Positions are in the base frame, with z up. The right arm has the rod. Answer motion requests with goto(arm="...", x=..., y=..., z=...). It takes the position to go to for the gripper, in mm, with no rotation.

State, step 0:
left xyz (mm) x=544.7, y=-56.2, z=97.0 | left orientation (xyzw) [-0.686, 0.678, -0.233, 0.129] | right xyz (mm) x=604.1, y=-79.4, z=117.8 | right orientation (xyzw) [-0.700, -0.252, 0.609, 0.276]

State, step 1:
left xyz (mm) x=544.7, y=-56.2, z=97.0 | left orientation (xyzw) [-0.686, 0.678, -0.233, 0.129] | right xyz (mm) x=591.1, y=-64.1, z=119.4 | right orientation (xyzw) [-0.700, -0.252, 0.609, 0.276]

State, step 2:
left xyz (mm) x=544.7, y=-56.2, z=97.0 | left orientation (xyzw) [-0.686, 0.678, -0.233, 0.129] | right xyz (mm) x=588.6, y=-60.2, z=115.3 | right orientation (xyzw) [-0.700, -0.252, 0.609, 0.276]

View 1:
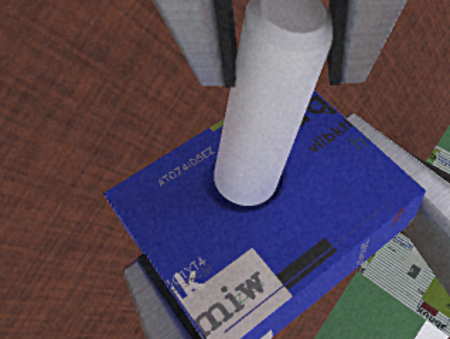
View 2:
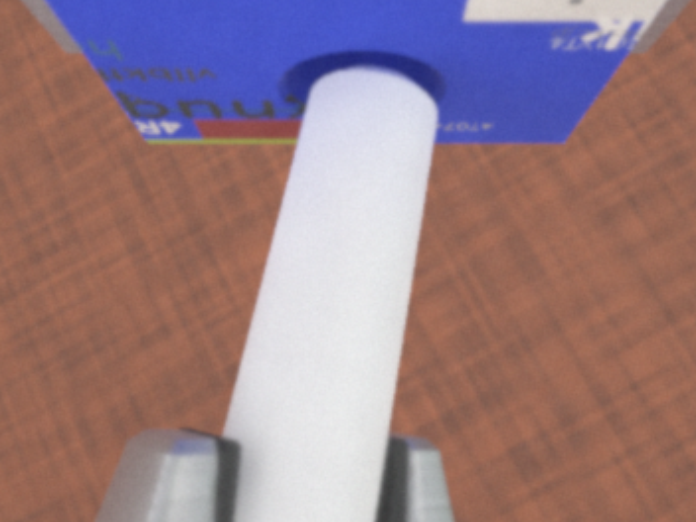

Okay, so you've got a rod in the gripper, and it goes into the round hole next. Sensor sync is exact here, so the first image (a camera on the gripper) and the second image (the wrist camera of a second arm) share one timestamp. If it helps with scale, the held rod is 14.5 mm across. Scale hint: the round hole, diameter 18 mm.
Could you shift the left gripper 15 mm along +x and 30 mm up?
goto(arm="left", x=559.7, y=-56.2, z=127.0)
